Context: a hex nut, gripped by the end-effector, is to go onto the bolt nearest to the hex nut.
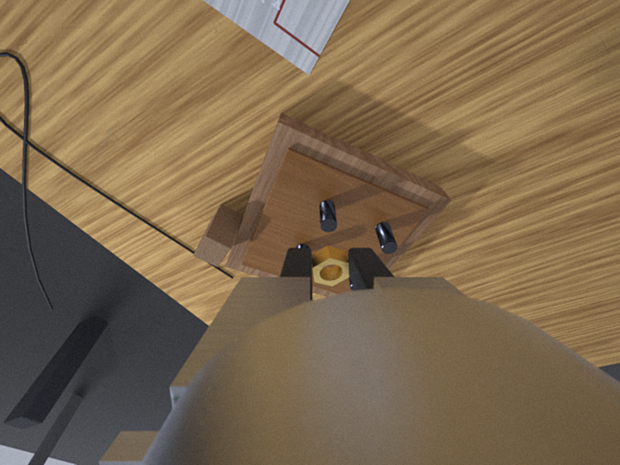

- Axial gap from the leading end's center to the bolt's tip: 0.0371 m
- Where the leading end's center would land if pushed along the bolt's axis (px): (325, 221)
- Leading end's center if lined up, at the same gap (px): (332, 264)
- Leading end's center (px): (328, 259)
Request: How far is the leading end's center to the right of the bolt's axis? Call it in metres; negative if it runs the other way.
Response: -0.0020
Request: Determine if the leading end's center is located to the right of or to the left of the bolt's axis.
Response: Left
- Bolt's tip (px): (328, 225)
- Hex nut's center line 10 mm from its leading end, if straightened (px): (329, 272)
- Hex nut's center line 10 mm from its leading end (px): (331, 272)
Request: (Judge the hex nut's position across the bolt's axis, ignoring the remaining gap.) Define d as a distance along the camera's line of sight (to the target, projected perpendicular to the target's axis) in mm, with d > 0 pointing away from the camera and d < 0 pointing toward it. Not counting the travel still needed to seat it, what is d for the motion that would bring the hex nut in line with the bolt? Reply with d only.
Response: 3.6
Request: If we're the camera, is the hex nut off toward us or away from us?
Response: toward us
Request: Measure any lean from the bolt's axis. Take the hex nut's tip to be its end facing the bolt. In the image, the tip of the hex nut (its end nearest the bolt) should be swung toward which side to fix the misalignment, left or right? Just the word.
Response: right
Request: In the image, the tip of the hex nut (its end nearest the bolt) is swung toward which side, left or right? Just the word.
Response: left
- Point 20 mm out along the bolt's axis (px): (330, 244)
